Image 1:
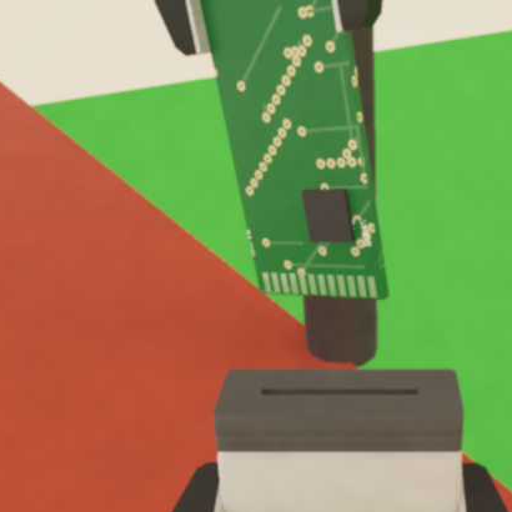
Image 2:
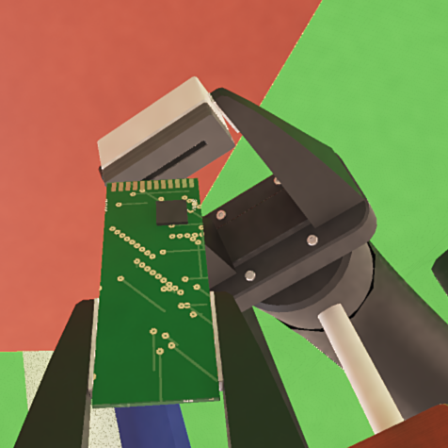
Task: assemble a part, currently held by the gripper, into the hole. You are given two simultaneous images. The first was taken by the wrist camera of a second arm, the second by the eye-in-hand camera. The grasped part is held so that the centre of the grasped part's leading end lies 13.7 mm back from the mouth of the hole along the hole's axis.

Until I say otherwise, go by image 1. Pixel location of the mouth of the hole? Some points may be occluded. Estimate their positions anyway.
(340, 390)
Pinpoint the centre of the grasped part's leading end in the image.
(322, 295)
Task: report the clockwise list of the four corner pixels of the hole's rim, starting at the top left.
(262, 388), (418, 388), (419, 393), (260, 393)
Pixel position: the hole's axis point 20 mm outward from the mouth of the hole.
(338, 279)
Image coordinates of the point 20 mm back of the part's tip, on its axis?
(301, 179)
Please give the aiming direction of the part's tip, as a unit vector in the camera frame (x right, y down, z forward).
[0.14, 0.92, 0.36]
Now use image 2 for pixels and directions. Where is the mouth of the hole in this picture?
(170, 165)
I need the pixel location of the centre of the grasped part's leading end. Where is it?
(152, 181)
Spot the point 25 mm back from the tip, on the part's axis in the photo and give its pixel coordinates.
(153, 246)
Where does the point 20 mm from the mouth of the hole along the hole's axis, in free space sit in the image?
(183, 208)
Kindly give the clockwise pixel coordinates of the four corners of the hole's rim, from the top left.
(133, 185), (203, 140), (207, 144), (137, 189)
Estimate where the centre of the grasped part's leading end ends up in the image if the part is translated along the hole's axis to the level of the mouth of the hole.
(145, 153)
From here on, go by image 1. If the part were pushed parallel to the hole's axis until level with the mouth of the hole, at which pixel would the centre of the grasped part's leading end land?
(324, 366)
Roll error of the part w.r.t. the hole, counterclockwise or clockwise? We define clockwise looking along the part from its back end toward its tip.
clockwise
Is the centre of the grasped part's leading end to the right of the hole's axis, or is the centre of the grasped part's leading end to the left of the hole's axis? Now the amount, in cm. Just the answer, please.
0.27 cm left
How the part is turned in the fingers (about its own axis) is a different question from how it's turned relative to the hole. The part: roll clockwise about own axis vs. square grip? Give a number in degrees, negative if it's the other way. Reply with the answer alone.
0
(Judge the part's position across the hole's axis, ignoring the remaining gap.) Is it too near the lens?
No
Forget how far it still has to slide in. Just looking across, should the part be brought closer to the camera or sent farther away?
closer
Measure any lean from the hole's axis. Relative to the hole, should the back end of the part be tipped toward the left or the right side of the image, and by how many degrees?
Toward the right side, 8 degrees
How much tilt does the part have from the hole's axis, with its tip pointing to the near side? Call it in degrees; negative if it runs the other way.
4
